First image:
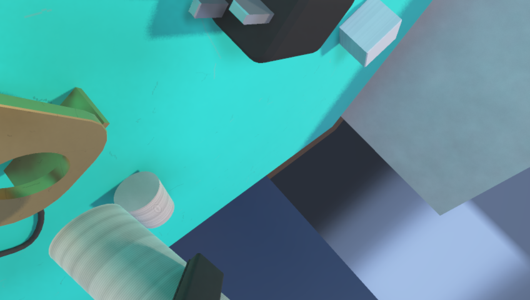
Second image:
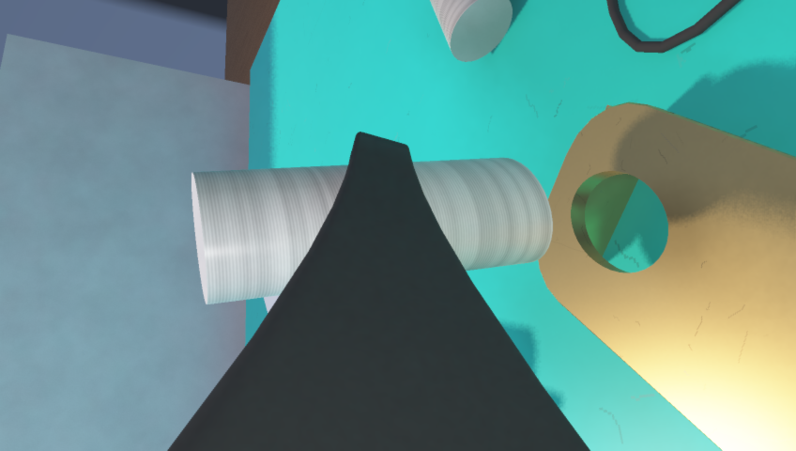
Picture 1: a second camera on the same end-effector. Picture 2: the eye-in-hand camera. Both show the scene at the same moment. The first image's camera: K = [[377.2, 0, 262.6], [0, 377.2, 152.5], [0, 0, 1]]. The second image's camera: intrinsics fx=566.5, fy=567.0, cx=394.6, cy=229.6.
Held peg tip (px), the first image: x=90, y=231
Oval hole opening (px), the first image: x=28, y=176
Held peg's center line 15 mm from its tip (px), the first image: x=123, y=261
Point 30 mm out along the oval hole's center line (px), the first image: x=81, y=249
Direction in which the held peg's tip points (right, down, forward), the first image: [-0.79, -0.57, 0.24]
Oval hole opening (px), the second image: x=614, y=220
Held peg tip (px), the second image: x=511, y=209
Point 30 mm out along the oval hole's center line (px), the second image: x=512, y=205
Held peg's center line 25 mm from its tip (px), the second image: x=407, y=218
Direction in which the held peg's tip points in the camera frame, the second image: [0.93, -0.09, 0.37]
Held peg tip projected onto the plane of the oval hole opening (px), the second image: x=597, y=221
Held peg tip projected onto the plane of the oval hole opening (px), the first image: x=45, y=170
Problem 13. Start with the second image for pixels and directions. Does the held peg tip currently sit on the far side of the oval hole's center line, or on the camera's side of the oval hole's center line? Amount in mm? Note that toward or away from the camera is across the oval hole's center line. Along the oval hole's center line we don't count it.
5 mm to the far side
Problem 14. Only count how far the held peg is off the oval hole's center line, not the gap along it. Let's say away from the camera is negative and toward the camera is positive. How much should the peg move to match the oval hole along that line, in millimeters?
+5 mm
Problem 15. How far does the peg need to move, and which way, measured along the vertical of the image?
1 mm toward the top
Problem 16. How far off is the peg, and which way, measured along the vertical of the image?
1 mm toward the bottom
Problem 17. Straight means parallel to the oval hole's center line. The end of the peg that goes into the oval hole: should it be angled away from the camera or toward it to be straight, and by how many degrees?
Away from the camera, 4°
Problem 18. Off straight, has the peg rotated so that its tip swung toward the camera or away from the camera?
Toward the camera
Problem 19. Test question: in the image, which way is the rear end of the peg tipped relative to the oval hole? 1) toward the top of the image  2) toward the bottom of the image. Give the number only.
2
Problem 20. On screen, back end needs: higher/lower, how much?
Higher, 11°
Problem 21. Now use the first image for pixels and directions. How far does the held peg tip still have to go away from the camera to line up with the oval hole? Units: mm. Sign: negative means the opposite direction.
-2
